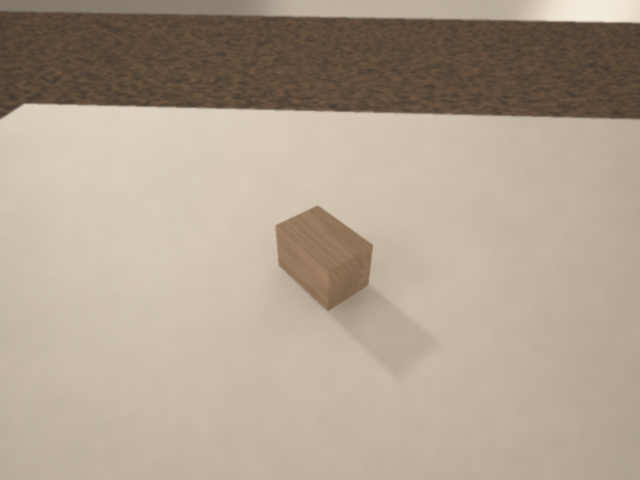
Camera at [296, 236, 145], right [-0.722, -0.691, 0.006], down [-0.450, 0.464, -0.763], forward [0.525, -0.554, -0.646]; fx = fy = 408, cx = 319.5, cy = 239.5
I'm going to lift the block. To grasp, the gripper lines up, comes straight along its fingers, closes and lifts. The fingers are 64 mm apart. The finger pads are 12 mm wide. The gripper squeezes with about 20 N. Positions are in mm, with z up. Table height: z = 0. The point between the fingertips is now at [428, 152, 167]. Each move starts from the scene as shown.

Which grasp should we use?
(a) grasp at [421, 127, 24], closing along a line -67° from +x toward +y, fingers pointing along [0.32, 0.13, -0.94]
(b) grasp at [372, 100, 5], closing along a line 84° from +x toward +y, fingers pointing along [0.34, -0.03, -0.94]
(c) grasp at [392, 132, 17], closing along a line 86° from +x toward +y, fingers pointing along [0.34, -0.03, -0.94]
(c)

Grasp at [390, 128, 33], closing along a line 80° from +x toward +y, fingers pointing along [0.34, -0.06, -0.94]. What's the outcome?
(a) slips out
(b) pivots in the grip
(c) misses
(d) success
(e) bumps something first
c

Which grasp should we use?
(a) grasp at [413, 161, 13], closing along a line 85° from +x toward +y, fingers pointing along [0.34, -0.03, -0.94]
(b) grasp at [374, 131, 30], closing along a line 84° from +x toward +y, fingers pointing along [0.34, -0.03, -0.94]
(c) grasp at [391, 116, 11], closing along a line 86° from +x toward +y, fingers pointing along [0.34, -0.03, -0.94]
(c)

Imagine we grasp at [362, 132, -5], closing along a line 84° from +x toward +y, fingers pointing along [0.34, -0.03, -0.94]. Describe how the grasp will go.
A finger hits the table on the way in.
